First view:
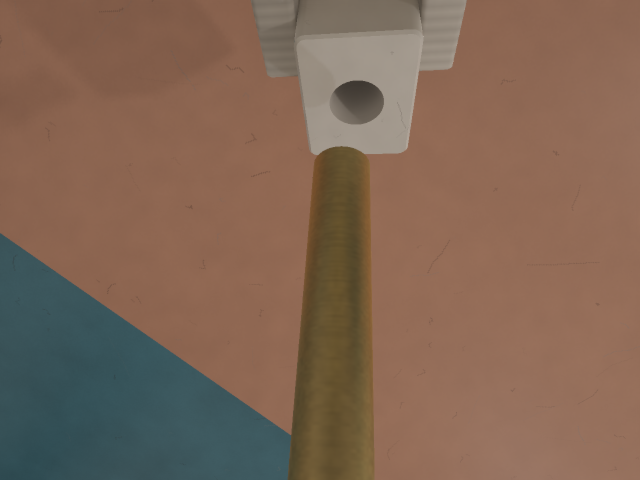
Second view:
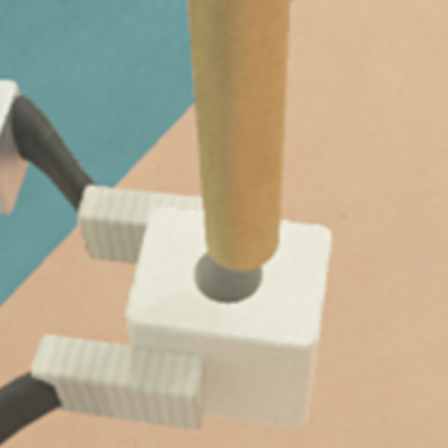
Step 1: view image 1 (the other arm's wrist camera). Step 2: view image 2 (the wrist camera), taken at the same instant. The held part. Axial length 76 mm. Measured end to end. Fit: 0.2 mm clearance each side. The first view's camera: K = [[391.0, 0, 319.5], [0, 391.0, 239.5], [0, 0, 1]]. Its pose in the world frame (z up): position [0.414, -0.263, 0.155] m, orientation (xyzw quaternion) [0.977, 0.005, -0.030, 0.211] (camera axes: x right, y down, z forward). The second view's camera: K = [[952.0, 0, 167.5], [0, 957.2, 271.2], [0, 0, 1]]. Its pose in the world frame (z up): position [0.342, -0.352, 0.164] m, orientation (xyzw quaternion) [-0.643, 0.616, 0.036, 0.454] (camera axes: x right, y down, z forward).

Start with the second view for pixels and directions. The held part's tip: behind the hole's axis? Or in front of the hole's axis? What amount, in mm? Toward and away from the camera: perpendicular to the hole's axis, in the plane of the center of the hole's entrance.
3.1 mm in front

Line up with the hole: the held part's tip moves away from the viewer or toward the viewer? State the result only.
Away

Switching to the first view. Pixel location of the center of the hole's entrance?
(356, 103)

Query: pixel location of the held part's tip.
(341, 166)

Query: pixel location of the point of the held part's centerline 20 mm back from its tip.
(338, 264)

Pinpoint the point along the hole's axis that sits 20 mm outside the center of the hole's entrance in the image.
(356, 185)

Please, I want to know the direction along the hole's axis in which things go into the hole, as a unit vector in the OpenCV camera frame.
[0.05, -0.86, 0.51]

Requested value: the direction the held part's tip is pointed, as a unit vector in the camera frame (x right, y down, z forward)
[0.05, -0.85, 0.52]

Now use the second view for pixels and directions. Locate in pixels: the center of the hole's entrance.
(228, 273)

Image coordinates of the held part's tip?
(242, 238)

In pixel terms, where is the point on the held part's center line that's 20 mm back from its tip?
(240, 142)

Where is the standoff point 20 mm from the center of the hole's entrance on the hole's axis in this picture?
(226, 191)

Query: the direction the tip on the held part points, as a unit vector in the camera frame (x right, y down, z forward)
[0.07, 0.53, 0.84]

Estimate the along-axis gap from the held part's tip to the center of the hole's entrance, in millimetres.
13.5

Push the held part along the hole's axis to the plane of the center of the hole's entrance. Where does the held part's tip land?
(242, 291)

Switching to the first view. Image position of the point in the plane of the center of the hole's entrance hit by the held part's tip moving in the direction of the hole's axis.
(343, 114)

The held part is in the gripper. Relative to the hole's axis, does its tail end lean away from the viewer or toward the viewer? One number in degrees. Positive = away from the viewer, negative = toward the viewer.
0

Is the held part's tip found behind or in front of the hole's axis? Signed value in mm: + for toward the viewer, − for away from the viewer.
-2.6

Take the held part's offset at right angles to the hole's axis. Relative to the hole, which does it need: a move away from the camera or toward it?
toward
